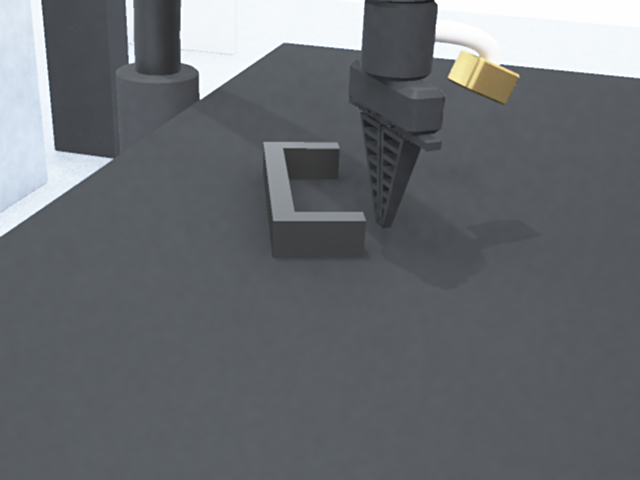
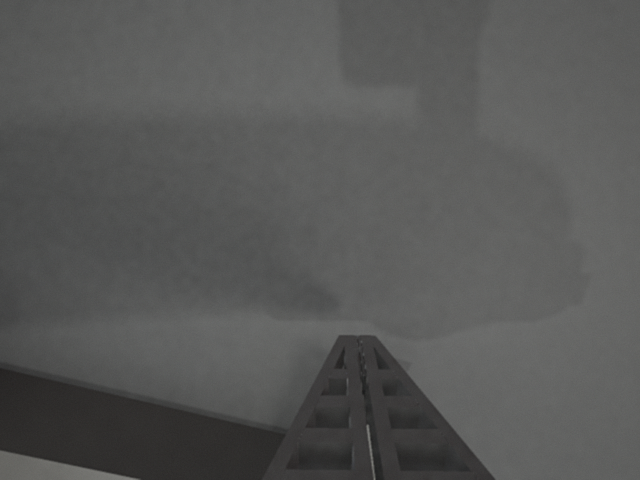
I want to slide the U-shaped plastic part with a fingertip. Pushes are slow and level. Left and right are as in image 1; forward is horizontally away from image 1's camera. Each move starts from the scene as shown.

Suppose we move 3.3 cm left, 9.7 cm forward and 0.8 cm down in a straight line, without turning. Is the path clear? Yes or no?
Yes

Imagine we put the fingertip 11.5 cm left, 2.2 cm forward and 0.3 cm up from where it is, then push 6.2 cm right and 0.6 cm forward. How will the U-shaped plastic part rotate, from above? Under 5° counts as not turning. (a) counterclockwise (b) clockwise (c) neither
a

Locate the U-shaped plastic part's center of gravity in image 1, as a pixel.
[292, 193]

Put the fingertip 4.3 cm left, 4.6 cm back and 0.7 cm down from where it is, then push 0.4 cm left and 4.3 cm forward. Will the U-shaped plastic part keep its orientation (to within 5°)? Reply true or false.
true

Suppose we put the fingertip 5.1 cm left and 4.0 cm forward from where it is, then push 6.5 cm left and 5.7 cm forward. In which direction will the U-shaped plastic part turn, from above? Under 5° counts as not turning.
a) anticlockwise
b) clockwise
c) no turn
a

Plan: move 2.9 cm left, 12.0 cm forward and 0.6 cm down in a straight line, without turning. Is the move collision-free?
No

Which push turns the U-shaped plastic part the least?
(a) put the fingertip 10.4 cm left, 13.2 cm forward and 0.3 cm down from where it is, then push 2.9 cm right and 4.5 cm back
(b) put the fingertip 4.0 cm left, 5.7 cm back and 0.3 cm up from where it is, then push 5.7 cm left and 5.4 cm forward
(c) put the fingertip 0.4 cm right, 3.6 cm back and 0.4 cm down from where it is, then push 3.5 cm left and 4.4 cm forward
(c)

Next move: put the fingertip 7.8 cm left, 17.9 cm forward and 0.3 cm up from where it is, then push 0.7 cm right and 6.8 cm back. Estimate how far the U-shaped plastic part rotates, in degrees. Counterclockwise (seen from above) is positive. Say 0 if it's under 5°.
0

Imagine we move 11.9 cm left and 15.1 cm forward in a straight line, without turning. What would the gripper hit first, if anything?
The U-shaped plastic part

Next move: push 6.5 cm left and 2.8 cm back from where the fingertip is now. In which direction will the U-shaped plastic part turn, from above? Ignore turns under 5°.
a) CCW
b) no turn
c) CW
c
